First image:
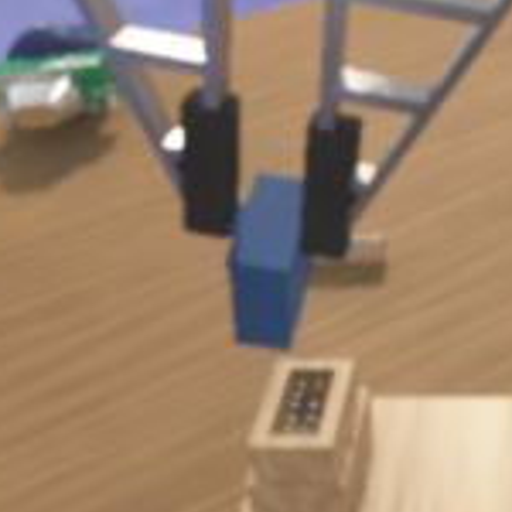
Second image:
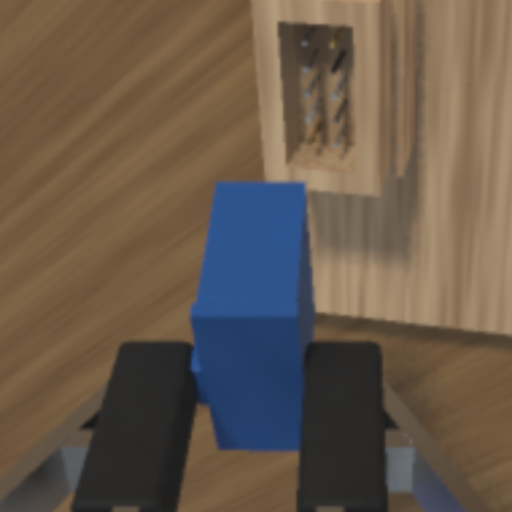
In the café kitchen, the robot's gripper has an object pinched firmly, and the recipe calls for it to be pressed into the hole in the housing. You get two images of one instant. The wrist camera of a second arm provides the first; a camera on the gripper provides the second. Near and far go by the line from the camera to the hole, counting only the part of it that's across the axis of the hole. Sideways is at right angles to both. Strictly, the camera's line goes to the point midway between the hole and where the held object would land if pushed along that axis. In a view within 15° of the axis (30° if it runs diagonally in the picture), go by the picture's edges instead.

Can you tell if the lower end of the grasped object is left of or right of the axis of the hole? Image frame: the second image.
Right

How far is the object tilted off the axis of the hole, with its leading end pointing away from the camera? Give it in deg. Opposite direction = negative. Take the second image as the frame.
-5

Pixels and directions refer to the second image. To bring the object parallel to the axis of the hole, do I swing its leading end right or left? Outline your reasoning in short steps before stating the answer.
Leading end at (268, 248)
20 mm back along its center line: (256, 372)
If it were straight, that would be at (220, 347)
The difference has a component of 43.8 px right
At about 8.69 px/mm, that's 43.8 / 8.69 = 5.0 mm
Its tail end leans asin(5.0 / 20) = 14° that way, so its leading end points left
Answer: Right

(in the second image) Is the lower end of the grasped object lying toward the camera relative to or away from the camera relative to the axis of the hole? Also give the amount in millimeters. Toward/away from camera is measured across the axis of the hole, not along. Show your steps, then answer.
The second image: leading end at (268, 248), hole at (318, 100)
The first image: leading end at (275, 305), hole at (303, 400)
Let g be the gap along the axis, d the offset away from the second image's camera, and s the offset to the right in the second image
s ≈ 3.4 mm
In the second image it looks 19.9 mm out along the axis: 0.5 g + 0.87 d - 0.02 s = 19.9
In the first image it looks 19.8 mm out along the axis: 0.8 g - 0.43 d - 0.42 s = 19.8
Solving: g = 29.7 mm, d = 5.9 mm
Answer: Away, 5.9 mm

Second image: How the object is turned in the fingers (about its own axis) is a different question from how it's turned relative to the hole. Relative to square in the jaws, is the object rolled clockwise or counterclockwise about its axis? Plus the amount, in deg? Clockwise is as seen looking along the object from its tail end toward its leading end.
Counterclockwise, 1°
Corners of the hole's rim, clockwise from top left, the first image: (289, 368), (336, 368), (318, 435), (267, 435)
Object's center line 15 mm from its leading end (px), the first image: (273, 249)
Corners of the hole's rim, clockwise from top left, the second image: (277, 21), (353, 26), (356, 174), (286, 167)
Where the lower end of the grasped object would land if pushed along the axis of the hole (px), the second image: (322, 140)
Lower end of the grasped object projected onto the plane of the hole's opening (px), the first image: (299, 419)

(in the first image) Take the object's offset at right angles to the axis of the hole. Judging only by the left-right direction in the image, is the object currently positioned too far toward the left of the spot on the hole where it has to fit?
Yes

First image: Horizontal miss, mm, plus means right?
-1.7 mm

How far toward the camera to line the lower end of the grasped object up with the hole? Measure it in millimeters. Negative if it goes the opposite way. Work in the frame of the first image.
-6.6

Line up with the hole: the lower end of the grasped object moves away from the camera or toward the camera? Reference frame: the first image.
Away

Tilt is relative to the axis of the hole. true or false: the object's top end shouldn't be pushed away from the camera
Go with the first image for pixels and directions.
false

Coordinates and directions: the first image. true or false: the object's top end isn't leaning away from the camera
true

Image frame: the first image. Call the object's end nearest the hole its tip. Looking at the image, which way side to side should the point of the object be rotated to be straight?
Right
